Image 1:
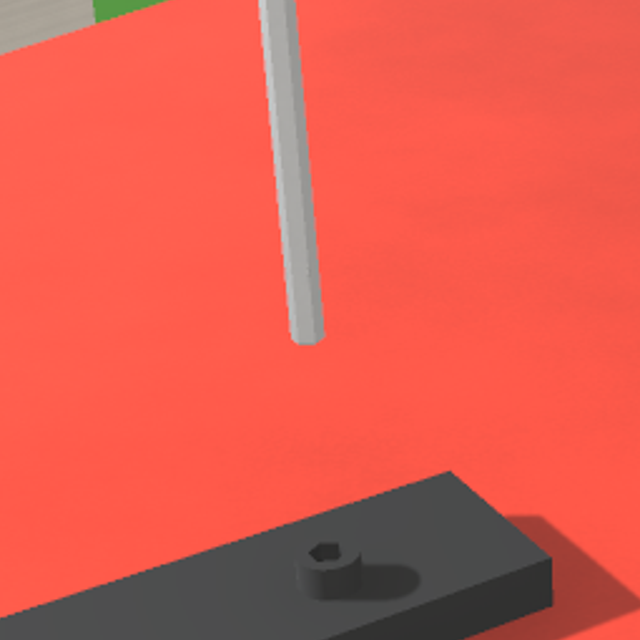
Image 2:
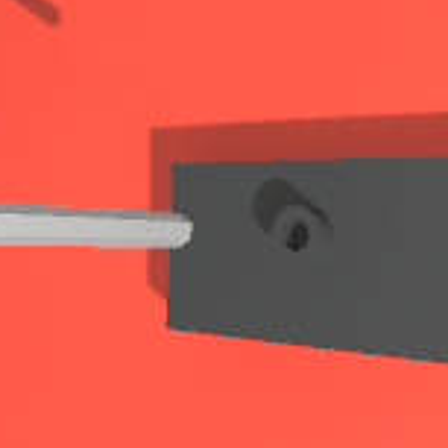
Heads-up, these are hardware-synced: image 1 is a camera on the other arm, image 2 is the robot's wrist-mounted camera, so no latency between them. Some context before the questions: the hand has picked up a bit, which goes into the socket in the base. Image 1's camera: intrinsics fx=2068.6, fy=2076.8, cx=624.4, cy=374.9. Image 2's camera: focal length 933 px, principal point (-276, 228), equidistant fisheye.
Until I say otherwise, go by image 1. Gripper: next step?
It's lined up and straight, so guide it straight in.
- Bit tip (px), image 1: (308, 339)
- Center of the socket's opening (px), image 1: (327, 551)
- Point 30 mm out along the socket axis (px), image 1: (306, 318)
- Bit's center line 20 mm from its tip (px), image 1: (292, 169)
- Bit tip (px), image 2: (180, 230)
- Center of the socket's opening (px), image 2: (295, 235)
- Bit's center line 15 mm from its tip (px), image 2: (93, 227)
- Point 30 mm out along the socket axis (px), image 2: (167, 230)
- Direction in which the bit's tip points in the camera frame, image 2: [0.89, 0.02, 0.45]
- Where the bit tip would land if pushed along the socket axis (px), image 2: (295, 234)
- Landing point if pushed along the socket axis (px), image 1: (327, 552)
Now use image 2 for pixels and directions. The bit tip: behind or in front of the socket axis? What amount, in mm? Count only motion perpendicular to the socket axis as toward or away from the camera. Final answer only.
0 mm
